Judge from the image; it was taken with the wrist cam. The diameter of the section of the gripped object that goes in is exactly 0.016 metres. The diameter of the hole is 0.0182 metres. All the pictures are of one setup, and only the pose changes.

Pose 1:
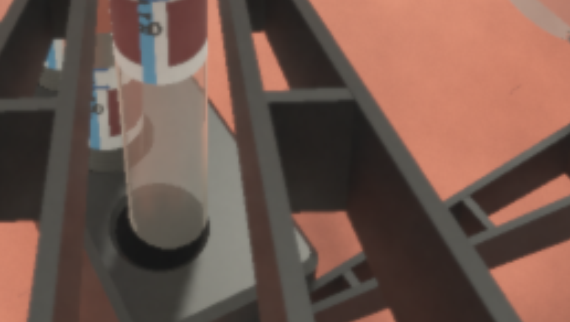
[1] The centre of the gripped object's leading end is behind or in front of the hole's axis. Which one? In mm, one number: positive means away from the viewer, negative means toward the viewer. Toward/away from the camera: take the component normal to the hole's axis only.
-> +2
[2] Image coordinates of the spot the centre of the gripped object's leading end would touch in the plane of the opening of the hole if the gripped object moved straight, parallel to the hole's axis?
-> (168, 219)

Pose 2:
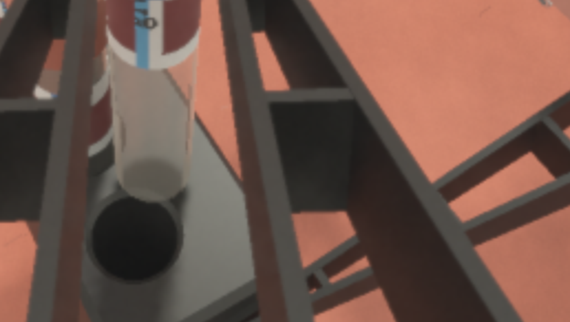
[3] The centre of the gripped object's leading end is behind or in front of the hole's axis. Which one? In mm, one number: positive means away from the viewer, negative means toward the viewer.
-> +12
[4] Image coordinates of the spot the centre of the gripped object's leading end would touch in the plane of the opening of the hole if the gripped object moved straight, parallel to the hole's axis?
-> (153, 177)

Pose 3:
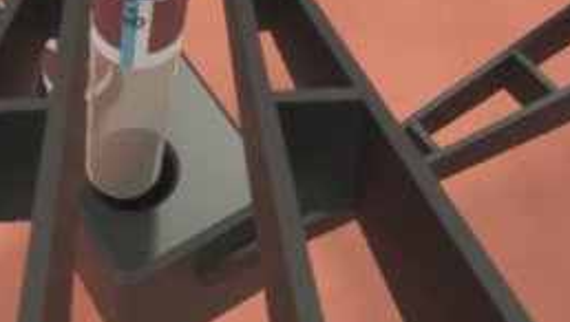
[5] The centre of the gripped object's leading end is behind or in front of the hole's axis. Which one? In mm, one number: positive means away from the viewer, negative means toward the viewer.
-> -2
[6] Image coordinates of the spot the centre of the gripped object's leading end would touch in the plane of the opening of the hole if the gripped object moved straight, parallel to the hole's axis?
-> (123, 177)

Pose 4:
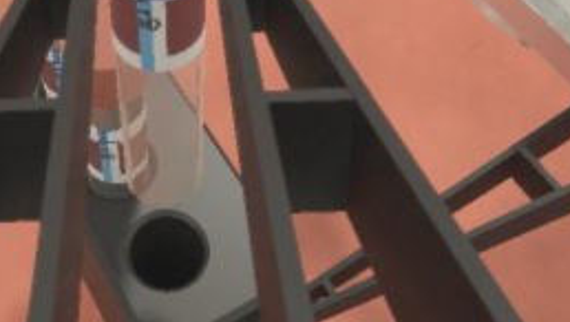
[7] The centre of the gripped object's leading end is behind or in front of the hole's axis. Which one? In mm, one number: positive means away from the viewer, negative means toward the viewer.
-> 0
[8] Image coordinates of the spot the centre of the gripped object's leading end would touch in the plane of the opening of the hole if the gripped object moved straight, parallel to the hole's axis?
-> (166, 249)

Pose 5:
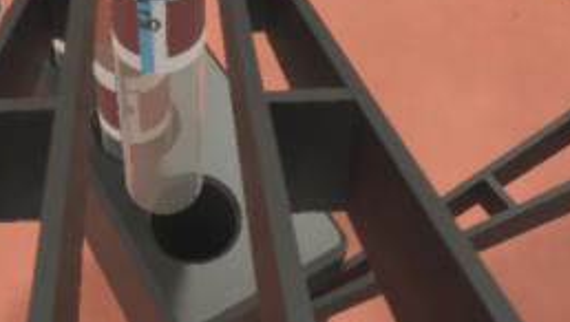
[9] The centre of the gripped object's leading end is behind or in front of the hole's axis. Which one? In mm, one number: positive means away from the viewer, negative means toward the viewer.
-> +6
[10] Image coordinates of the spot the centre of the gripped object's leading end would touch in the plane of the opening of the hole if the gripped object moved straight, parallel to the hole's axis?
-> (164, 192)
